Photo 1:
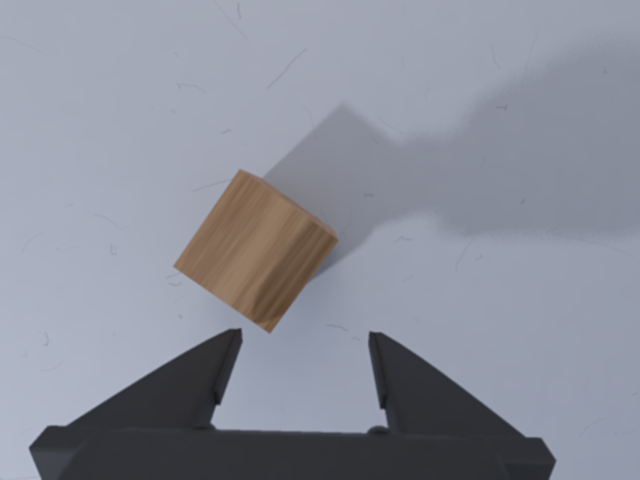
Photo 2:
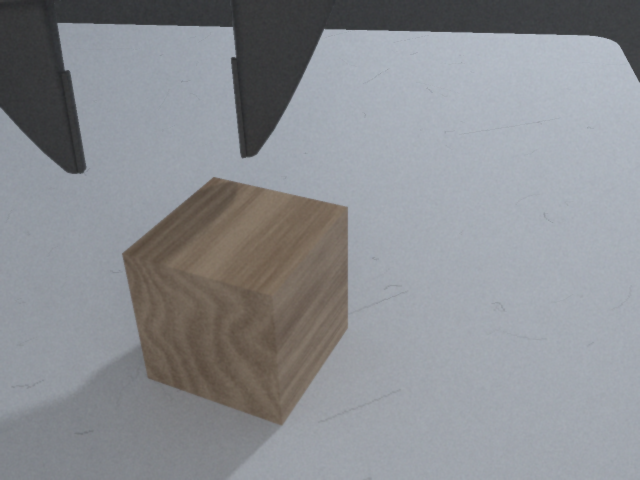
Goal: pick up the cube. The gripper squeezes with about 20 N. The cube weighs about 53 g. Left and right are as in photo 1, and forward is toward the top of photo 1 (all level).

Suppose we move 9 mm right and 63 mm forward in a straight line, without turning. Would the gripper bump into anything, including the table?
No.
